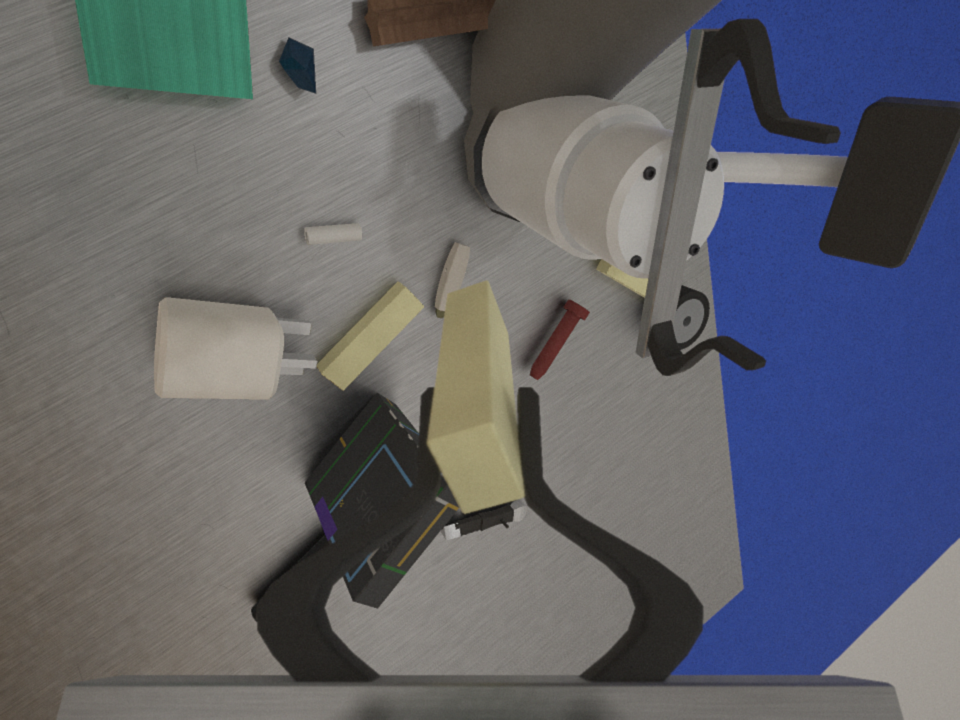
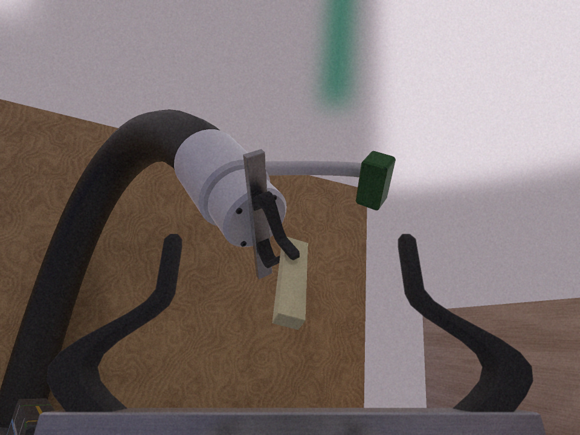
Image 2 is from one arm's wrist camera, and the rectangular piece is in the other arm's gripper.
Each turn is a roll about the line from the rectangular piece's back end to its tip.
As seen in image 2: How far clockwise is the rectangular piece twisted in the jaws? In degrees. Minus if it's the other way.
20

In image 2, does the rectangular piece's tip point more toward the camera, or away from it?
Toward
